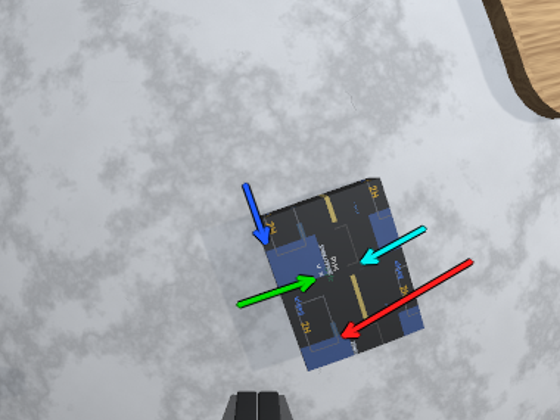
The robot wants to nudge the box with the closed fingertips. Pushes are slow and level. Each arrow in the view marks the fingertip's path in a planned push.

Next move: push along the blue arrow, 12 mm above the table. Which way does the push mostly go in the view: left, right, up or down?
down

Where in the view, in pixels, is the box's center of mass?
[339, 272]

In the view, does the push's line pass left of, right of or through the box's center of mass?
Left of it

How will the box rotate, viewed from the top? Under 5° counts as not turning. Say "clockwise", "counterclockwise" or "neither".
counterclockwise
